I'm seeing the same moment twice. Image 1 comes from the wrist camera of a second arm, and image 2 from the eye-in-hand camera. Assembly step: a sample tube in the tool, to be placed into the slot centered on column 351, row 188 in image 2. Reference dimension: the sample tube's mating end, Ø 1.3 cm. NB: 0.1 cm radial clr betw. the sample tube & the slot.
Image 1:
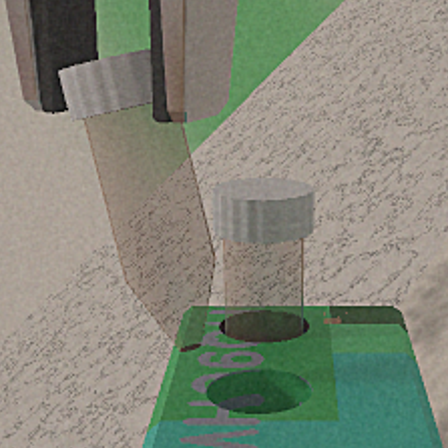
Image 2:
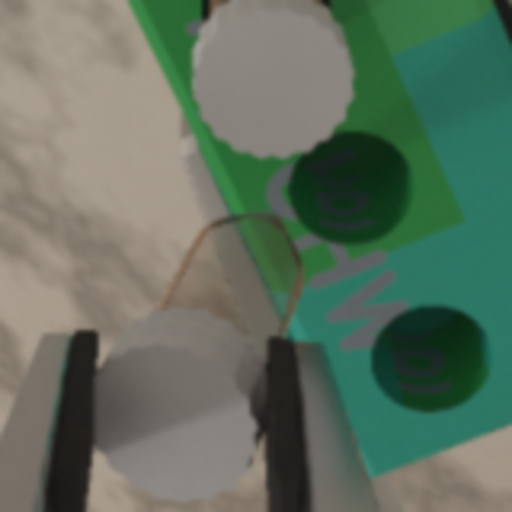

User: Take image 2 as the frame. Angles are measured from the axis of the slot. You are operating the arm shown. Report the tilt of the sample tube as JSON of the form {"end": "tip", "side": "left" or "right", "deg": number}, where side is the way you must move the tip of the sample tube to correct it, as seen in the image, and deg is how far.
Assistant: {"end": "tip", "side": "left", "deg": 14}

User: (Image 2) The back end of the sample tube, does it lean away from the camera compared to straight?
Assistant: No

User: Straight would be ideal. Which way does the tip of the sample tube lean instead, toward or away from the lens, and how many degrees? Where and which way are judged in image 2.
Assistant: Away from the lens, 3°

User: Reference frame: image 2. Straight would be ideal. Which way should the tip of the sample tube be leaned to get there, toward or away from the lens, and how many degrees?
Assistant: Toward the lens, 3°

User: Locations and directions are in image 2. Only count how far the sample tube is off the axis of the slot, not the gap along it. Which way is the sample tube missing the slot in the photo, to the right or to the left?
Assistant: It's missing it to the left.
